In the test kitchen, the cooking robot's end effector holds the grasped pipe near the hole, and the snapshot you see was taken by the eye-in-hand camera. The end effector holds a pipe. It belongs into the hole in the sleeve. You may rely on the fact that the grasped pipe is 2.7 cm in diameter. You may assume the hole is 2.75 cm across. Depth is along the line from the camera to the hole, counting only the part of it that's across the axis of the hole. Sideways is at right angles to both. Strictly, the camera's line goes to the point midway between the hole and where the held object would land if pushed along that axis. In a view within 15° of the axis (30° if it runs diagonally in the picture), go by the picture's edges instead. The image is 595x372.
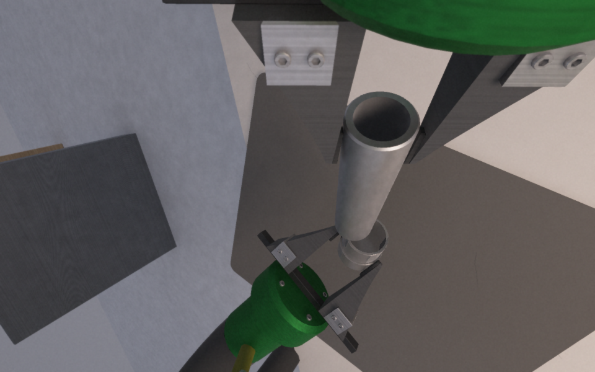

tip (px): (353, 222)
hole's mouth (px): (367, 234)
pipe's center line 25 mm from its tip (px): (356, 210)
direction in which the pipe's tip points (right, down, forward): [0.09, 0.43, 0.90]
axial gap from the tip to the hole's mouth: 4.3 mm
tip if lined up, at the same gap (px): (368, 232)
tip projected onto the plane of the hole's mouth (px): (352, 225)
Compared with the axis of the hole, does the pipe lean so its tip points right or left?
right
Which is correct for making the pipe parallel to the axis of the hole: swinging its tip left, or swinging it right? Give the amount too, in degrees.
2 degrees left
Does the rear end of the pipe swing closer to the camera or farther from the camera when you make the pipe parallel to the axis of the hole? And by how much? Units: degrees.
7 degrees farther
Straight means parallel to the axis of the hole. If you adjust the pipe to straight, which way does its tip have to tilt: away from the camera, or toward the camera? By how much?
Toward the camera, 7 degrees
